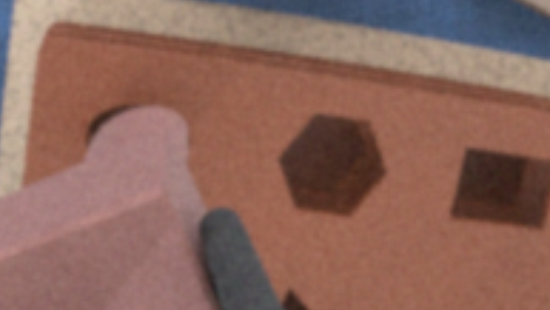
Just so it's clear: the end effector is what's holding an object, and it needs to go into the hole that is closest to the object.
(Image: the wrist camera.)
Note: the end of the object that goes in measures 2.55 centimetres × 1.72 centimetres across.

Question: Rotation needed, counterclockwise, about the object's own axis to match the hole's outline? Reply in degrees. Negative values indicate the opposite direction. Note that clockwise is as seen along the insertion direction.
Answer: -32
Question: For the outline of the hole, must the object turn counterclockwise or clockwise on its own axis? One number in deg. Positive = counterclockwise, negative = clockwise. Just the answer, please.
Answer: -32
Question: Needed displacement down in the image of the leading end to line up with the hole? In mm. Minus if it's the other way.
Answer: 0.0
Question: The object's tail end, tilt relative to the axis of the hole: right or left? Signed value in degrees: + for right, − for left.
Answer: -6
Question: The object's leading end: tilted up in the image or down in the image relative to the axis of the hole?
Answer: up
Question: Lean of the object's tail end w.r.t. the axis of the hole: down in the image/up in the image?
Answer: down
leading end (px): (138, 142)
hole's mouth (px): (137, 140)
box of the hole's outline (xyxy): [85, 105, 189, 175]
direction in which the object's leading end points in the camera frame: [0.11, -0.30, 0.95]
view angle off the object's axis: 16°
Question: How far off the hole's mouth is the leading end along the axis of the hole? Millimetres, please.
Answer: Unclear when looking along the axis: about 0 to 18 mm. A look from the side would help.
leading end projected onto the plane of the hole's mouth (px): (137, 140)
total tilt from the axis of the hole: 6°
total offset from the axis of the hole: 0.0 mm
